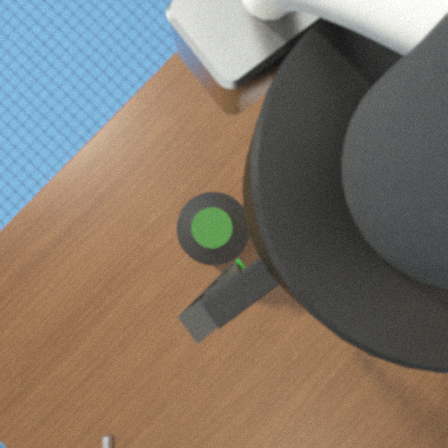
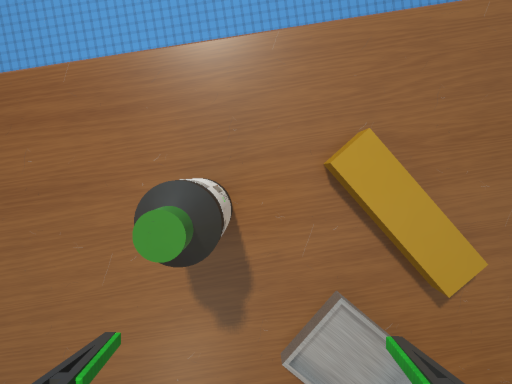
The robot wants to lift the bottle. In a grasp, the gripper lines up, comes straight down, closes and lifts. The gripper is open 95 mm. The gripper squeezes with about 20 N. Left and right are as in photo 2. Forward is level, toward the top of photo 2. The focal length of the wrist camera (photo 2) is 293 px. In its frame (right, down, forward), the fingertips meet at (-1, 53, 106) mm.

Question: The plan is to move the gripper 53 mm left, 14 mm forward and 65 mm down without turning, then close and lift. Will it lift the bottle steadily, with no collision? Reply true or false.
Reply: false

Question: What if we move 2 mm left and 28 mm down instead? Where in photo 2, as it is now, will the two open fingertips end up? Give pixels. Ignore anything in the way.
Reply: (144, 303) and (352, 306)

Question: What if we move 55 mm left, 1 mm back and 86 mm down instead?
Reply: (97, 265) and (242, 267)

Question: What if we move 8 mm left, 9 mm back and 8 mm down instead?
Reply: (110, 349) and (353, 353)

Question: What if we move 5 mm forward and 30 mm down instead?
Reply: (150, 291) and (356, 294)

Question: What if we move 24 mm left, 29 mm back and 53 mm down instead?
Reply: (123, 335) and (296, 338)

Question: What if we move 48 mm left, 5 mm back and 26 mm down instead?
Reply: (41, 316) and (253, 319)

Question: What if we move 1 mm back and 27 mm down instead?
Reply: (149, 306) and (358, 309)
